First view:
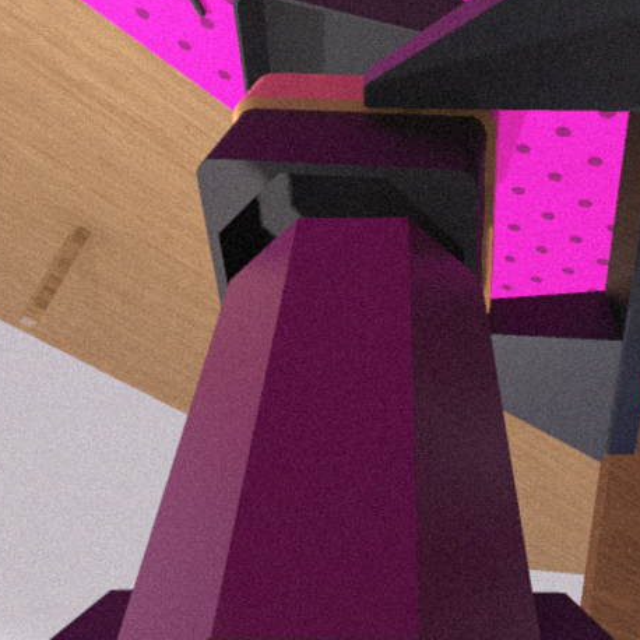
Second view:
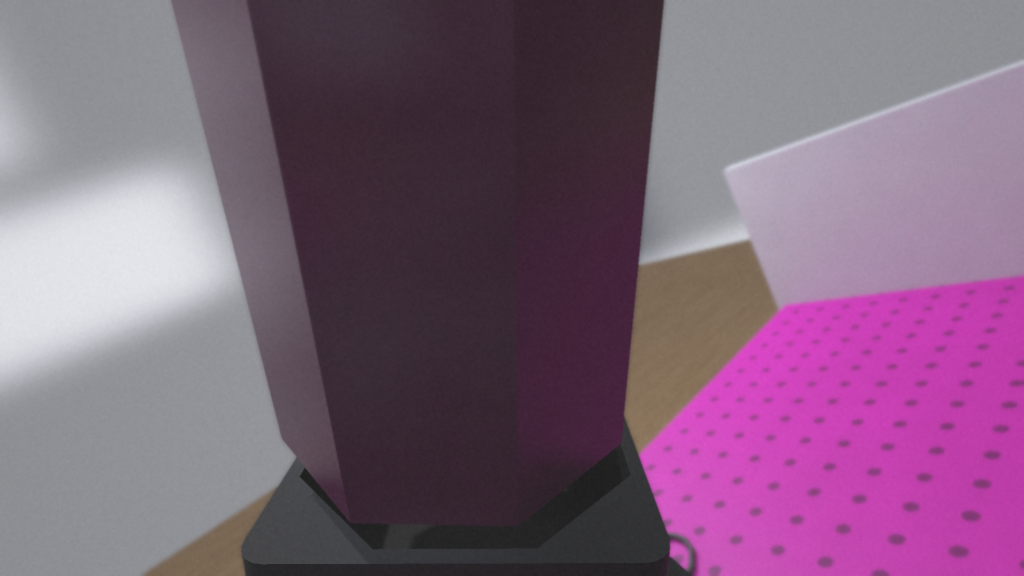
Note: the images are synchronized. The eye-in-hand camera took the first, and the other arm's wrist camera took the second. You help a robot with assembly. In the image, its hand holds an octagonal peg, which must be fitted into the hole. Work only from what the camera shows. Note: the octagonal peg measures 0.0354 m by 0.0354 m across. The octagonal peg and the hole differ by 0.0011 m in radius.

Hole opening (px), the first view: (341, 283)
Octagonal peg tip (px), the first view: (356, 322)
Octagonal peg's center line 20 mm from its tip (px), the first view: (349, 425)
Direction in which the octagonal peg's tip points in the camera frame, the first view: [0.01, -0.52, 0.85]
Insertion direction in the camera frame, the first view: [0.18, -0.52, 0.84]
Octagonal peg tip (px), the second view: (458, 396)
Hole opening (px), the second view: (469, 437)
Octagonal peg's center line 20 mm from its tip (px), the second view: (446, 234)
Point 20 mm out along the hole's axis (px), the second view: (464, 286)
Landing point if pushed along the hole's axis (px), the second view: (460, 456)
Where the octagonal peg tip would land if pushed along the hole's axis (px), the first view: (367, 289)
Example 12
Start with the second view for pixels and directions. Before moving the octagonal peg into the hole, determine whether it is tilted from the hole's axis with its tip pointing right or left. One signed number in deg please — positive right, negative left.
1
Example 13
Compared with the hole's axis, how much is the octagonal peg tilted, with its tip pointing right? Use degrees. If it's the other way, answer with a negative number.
1
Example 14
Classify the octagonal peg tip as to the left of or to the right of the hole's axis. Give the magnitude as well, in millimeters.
1.2 mm left
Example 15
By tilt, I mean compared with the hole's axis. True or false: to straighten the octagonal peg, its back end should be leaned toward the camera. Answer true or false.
false
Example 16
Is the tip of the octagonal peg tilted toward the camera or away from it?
away
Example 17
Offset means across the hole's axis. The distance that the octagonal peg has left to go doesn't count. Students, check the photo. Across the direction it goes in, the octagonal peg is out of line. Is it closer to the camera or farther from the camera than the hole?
Closer
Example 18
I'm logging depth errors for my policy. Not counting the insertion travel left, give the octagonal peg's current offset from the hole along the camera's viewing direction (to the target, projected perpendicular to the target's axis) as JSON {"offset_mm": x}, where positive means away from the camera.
{"offset_mm": -4.0}
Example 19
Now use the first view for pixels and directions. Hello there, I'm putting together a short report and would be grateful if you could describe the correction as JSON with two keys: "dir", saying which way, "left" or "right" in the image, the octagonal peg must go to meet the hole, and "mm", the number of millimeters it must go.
{"dir": "left", "mm": 4.2}
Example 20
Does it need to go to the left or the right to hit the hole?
left
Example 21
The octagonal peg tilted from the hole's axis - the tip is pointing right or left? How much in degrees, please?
9 degrees left
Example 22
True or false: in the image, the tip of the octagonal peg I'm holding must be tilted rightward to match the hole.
True
